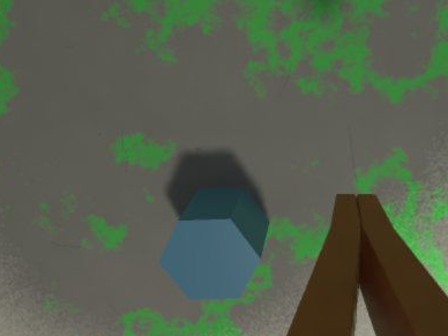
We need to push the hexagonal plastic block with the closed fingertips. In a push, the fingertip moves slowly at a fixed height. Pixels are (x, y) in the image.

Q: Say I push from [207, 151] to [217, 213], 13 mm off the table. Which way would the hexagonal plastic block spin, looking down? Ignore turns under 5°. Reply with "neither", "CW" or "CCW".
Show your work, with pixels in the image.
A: In the image, it goes mostly down.
The center of mass is at [218, 240]. Projected to the push's height, it's at [220, 234].
The push's line passes through the center of mass.
Pushing down, through the center of mass, slides it with almost no turn.
Answer: neither
